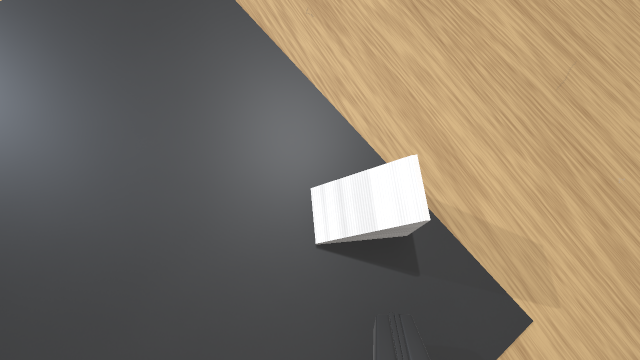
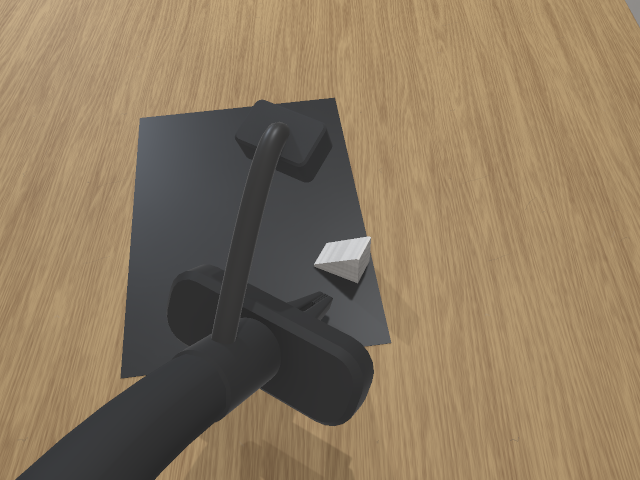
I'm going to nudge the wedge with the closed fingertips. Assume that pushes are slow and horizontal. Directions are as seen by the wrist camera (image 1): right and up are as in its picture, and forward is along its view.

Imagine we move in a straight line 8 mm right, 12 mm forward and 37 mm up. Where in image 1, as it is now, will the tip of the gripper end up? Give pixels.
[405, 219]

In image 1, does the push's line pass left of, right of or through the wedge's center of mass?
Right of it

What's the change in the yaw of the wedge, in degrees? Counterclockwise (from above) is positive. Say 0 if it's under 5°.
16

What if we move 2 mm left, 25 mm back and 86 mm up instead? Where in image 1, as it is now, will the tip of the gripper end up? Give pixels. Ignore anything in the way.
[402, 71]
